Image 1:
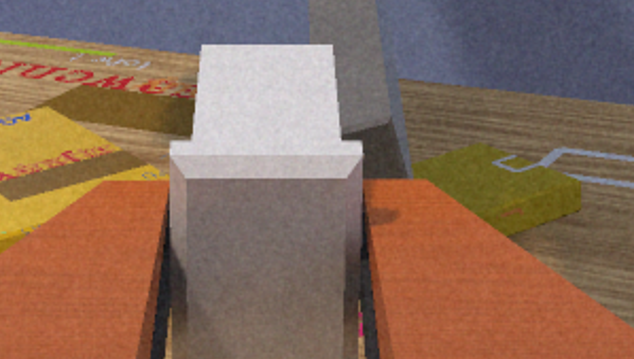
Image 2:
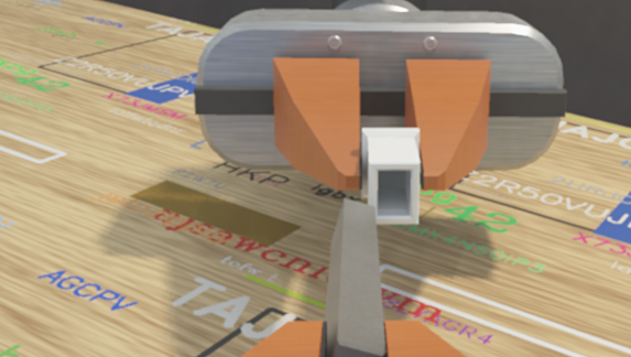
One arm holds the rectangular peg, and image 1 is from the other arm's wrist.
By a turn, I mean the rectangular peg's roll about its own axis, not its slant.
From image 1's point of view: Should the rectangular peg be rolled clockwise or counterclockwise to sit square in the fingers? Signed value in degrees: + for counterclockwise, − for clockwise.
-15.9

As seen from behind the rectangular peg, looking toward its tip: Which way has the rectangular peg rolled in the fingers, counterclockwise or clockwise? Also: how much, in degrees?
15.9 degrees clockwise
